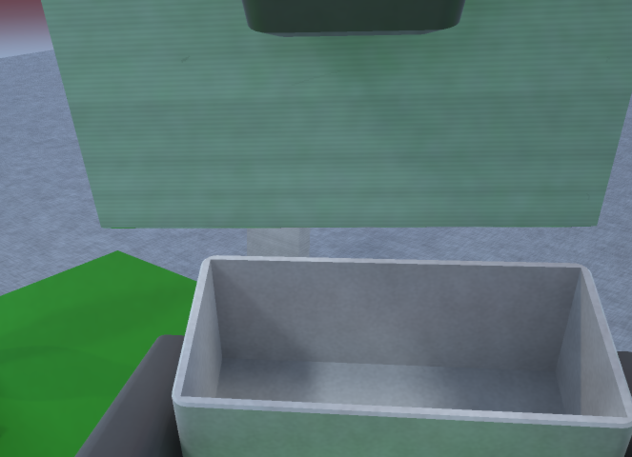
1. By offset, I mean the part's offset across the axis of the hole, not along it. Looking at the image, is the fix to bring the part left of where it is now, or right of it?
The fix is to bring it right.
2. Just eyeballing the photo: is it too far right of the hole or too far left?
It's too far left.
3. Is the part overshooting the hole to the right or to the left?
left
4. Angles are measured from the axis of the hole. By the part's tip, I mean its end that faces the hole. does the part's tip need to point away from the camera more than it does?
no
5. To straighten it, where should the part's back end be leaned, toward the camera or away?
It should be leaned away from the camera.
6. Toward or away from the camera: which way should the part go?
Away from the camera
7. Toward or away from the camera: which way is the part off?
Toward the camera
